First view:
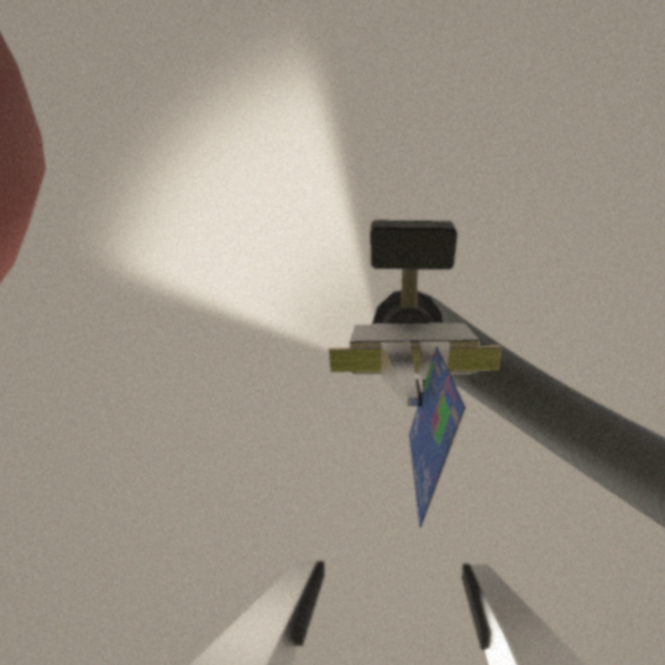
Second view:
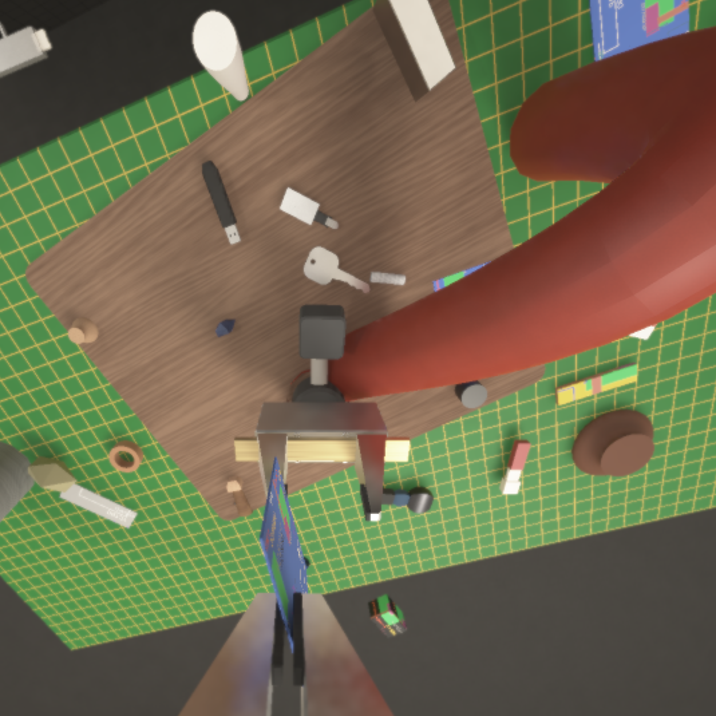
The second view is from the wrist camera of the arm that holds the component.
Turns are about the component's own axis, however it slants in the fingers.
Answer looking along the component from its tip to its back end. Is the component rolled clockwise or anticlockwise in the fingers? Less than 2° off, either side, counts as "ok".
Clockwise
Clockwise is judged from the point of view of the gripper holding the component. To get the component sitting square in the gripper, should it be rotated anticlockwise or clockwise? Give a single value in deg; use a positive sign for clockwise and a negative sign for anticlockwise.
15
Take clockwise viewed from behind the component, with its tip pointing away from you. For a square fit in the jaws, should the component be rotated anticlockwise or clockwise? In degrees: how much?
15° clockwise
